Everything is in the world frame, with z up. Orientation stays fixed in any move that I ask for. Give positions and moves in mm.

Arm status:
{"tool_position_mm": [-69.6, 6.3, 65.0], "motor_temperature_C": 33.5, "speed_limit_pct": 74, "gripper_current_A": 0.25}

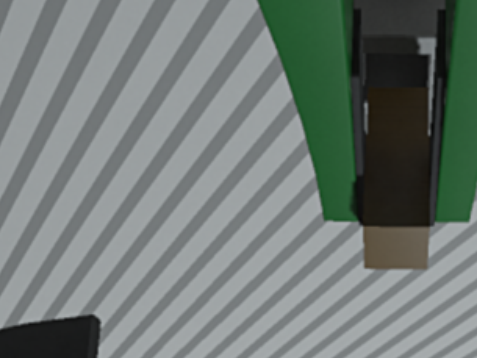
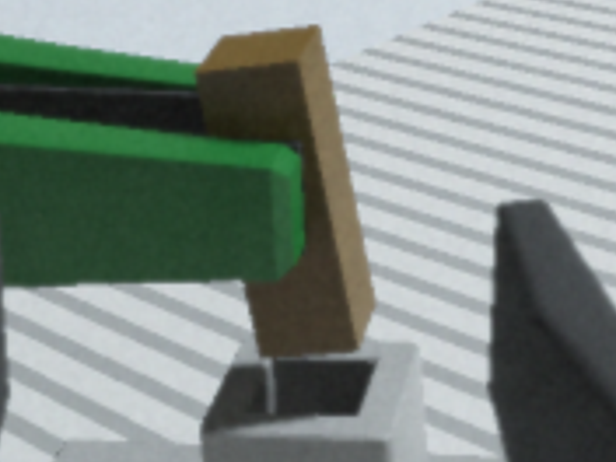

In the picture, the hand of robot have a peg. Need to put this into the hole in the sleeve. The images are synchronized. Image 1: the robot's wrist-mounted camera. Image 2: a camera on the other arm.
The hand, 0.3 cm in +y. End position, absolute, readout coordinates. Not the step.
[-69.6, 9.3, 65.0]
